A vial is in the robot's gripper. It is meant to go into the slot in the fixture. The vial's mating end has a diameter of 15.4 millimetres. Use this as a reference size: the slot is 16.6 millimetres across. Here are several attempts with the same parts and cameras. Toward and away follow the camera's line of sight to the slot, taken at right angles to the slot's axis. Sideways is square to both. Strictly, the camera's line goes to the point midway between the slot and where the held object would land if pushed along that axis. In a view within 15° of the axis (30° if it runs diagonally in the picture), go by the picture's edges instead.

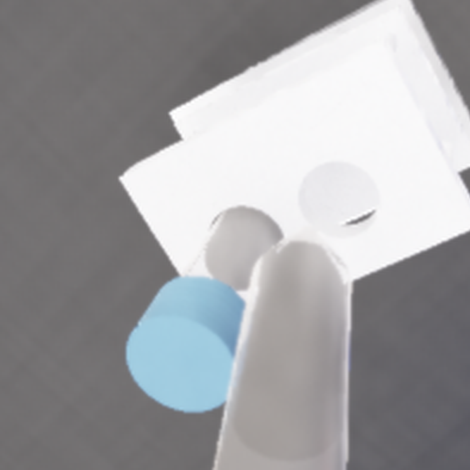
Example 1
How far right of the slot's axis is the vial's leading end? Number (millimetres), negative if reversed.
-3.1
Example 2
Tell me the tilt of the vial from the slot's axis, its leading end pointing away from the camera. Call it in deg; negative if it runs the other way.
-4
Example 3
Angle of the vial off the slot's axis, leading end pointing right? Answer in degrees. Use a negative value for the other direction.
-8
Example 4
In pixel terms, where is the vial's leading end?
(307,235)
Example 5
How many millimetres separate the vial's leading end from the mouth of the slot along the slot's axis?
24.7 mm

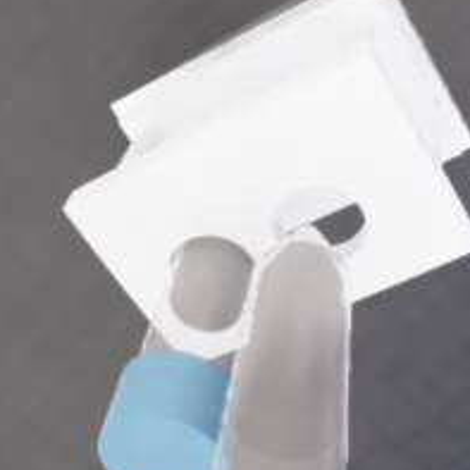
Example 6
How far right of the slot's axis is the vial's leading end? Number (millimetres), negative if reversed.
-1.8
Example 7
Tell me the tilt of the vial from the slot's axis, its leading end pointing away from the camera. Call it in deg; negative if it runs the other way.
1
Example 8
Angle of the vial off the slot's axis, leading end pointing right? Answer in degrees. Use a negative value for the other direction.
0
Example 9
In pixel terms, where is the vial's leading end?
(307,235)
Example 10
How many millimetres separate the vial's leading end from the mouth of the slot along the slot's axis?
2.9 mm

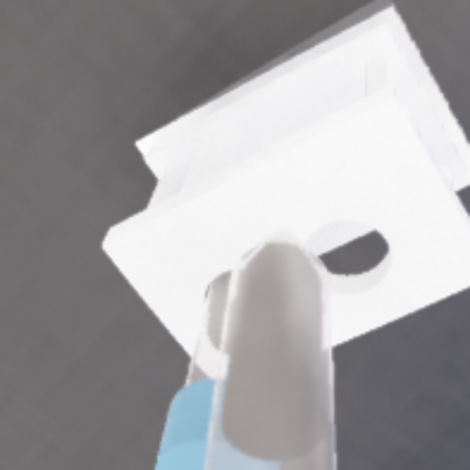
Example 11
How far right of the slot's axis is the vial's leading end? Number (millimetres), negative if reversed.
-11.5
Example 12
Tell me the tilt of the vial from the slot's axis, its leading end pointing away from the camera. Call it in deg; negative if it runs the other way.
0
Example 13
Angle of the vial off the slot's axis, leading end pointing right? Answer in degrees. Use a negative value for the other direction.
-2
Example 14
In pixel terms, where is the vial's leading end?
(283,237)
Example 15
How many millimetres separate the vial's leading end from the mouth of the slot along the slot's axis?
8.4 mm
